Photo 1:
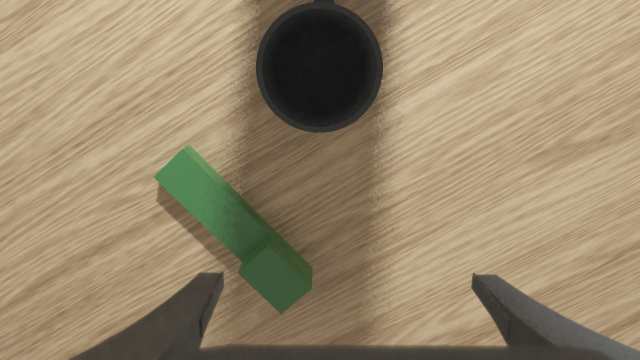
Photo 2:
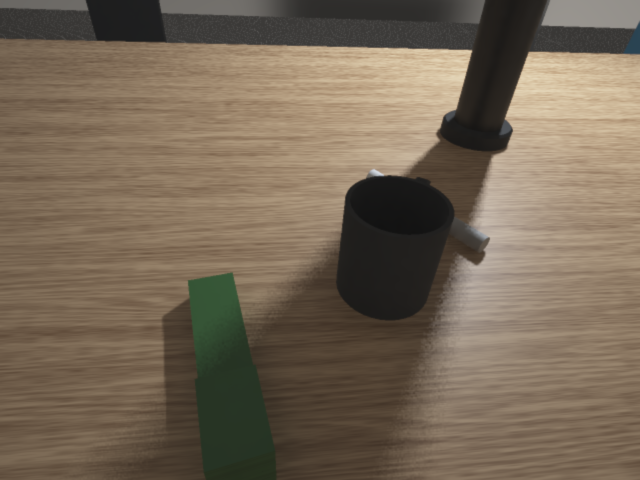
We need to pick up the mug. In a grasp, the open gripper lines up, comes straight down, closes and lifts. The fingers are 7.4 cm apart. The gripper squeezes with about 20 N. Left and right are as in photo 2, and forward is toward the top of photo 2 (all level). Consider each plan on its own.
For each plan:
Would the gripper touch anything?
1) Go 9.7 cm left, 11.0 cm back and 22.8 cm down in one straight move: Yes
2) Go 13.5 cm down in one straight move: No
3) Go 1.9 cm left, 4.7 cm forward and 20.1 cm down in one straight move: Yes
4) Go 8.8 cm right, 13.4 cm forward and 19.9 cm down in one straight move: No
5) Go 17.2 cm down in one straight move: No
